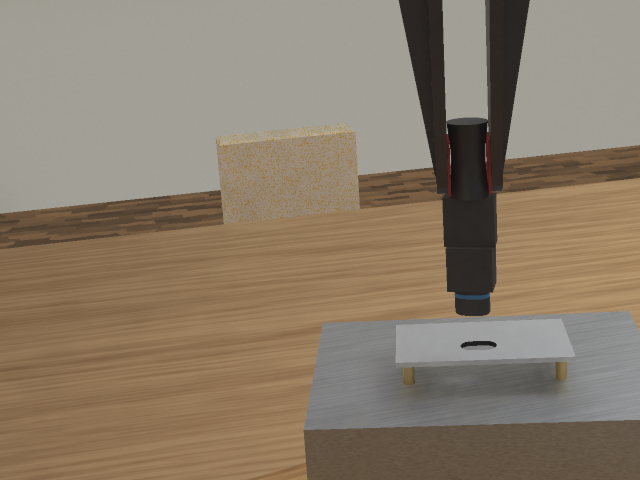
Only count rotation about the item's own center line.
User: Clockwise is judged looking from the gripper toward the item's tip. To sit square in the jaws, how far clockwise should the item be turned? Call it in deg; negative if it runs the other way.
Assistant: -10.7

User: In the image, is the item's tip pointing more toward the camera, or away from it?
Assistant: away

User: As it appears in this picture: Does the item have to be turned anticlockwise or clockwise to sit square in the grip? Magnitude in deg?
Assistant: 10.7° anticlockwise

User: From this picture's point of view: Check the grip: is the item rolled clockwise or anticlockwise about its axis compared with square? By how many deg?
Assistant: 10.7° clockwise
